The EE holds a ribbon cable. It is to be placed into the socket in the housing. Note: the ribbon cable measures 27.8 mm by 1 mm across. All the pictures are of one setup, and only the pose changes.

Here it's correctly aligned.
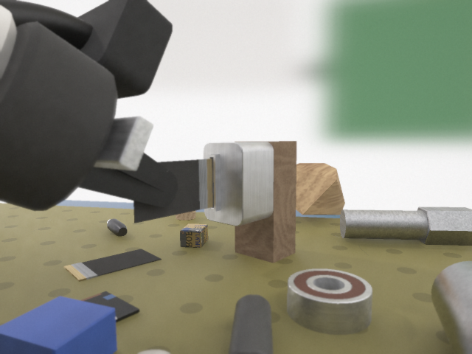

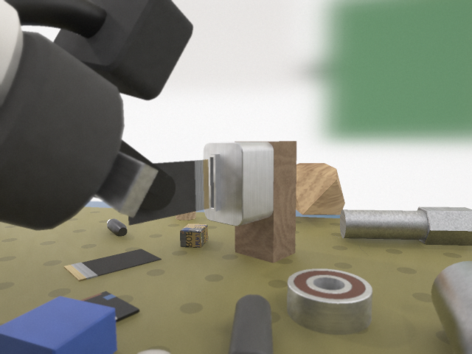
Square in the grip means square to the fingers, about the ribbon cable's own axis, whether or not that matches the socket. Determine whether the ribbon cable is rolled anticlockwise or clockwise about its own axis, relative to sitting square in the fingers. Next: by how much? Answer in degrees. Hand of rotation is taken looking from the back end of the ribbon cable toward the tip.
14 deg anticlockwise
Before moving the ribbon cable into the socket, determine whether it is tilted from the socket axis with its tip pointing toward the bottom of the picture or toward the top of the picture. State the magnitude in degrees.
0 deg
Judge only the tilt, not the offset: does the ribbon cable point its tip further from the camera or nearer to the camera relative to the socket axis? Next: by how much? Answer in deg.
0 deg
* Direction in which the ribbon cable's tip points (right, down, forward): [0.67, -0.10, 0.74]

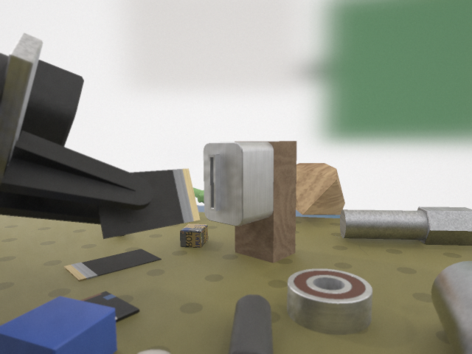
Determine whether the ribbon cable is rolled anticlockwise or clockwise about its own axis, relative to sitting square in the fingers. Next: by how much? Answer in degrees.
26 deg clockwise
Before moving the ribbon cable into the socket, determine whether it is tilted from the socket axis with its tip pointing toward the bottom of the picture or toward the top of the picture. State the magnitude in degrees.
1 deg down
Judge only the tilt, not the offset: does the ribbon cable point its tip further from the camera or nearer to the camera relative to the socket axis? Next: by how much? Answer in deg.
4 deg nearer
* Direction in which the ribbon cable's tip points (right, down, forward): [0.72, -0.08, 0.69]

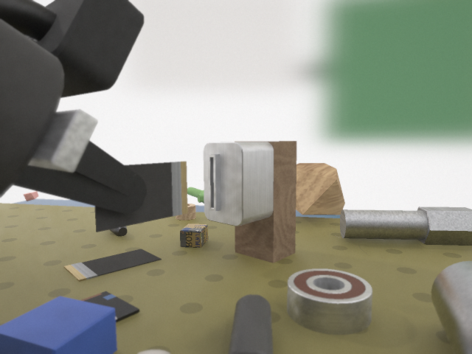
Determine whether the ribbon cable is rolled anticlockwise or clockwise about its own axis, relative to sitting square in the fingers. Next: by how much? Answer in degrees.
1 deg anticlockwise
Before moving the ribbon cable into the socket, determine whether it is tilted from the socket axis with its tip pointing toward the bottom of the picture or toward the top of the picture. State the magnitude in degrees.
0 deg
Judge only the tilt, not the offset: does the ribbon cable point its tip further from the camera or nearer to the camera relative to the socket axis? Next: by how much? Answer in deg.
0 deg
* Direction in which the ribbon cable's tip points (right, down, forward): [0.66, -0.10, 0.74]

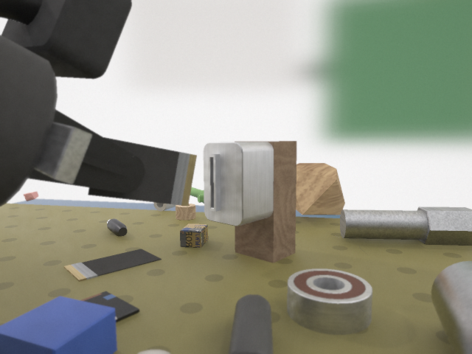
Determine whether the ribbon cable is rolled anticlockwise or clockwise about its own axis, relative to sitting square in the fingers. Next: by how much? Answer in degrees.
4 deg anticlockwise
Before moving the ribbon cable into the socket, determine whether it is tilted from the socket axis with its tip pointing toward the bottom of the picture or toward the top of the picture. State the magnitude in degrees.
14 deg down
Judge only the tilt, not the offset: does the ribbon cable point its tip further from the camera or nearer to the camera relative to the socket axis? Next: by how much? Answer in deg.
17 deg nearer
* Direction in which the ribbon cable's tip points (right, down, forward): [0.85, 0.14, 0.50]

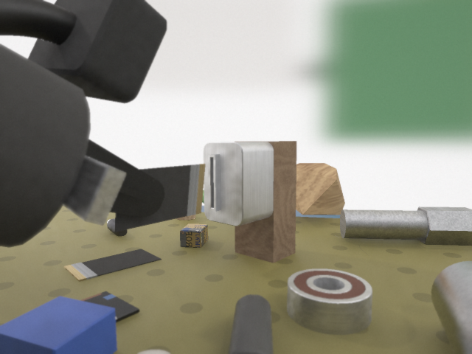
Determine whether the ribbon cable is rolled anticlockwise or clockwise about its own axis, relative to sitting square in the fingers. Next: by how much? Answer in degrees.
0 deg
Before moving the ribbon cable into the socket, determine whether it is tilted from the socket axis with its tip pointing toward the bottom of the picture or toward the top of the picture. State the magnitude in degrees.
0 deg
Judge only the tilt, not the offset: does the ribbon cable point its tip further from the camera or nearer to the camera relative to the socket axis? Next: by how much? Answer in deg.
1 deg nearer
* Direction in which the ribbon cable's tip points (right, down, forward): [0.68, -0.10, 0.72]

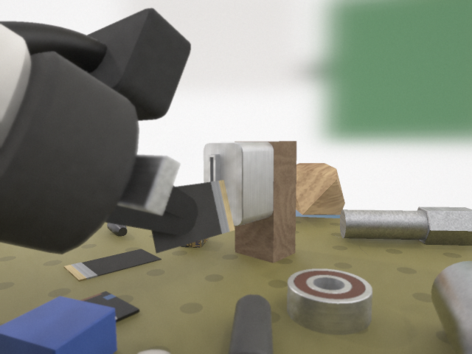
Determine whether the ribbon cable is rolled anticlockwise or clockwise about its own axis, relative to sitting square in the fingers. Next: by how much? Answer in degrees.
16 deg anticlockwise
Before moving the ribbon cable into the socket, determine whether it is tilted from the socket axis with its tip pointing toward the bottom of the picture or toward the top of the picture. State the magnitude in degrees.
0 deg
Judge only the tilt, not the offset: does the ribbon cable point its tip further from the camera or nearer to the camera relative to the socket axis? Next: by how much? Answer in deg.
0 deg
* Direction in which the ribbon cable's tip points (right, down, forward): [0.66, -0.10, 0.74]

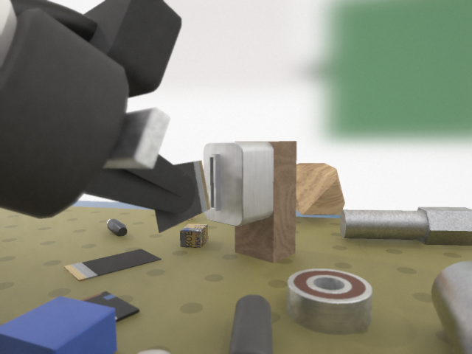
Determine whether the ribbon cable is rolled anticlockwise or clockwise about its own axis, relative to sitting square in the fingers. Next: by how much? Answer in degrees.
7 deg anticlockwise
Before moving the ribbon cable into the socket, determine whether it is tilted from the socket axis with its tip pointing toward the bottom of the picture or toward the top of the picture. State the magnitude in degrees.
4 deg up
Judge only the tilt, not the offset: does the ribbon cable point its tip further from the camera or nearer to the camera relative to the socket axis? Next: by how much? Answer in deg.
21 deg further
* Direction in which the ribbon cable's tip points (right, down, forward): [0.35, -0.13, 0.93]
